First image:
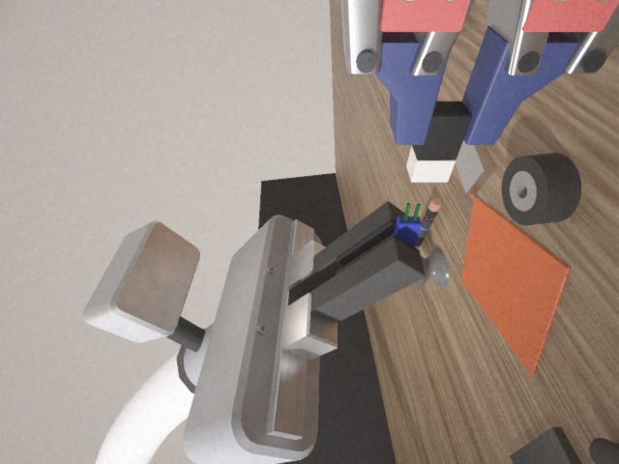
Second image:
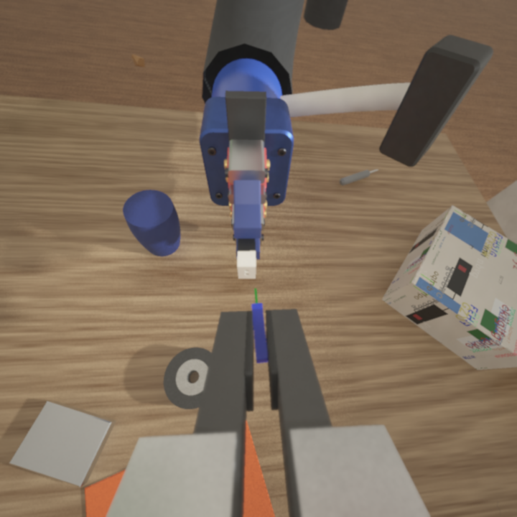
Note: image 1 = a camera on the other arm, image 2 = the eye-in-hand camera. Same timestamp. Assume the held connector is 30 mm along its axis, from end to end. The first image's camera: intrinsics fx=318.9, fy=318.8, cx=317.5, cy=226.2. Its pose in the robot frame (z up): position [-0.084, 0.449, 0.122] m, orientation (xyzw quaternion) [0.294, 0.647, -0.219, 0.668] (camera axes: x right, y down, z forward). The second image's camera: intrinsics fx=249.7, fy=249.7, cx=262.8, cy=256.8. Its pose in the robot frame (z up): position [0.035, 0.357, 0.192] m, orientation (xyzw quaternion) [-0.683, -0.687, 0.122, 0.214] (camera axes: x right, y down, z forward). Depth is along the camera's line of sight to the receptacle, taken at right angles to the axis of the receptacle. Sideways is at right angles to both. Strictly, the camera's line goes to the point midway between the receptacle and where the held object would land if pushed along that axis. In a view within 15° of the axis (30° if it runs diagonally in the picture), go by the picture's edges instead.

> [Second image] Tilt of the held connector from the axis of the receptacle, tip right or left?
left
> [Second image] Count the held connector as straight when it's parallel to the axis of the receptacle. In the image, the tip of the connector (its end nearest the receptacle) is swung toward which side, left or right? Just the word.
left
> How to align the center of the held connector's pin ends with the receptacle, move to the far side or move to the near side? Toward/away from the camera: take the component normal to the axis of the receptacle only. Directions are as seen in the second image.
far side
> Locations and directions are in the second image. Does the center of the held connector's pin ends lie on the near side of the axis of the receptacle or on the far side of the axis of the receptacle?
near side
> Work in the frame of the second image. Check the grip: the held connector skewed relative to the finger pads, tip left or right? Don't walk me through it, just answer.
left
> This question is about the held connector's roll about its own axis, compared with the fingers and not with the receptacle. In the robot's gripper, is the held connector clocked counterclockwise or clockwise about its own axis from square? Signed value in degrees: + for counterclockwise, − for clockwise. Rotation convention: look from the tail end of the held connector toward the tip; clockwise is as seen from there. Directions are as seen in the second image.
0
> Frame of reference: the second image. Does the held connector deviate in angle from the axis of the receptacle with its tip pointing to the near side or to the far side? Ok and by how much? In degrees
0 deg
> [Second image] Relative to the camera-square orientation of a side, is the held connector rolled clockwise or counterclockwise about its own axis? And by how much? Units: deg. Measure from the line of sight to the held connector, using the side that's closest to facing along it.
Can't tell exactly from this view: probably between 38 deg clockwise and 9 deg counterclockwise. A closer look or another angle would help.
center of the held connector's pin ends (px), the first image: (413, 204)
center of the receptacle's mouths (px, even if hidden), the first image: (426, 174)
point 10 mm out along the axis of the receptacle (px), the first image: (419, 196)
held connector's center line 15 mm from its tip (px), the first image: (405, 234)
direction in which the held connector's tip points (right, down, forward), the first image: [0.00, -0.73, -0.69]
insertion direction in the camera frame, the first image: [0.00, -0.68, -0.73]
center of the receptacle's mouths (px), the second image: (246, 272)
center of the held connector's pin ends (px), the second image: (255, 290)
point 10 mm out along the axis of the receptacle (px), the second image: (246, 292)
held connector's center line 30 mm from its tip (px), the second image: (262, 361)
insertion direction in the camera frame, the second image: [-0.03, -0.85, 0.52]
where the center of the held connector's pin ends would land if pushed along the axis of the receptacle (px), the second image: (255, 270)
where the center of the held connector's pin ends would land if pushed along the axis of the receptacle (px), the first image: (420, 181)
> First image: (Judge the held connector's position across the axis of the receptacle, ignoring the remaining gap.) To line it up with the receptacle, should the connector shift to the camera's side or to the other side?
the other side
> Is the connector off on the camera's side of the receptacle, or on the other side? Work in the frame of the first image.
the camera's side
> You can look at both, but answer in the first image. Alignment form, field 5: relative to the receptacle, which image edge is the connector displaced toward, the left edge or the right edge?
Left edge
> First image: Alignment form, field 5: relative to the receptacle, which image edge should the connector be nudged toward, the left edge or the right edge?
Right edge
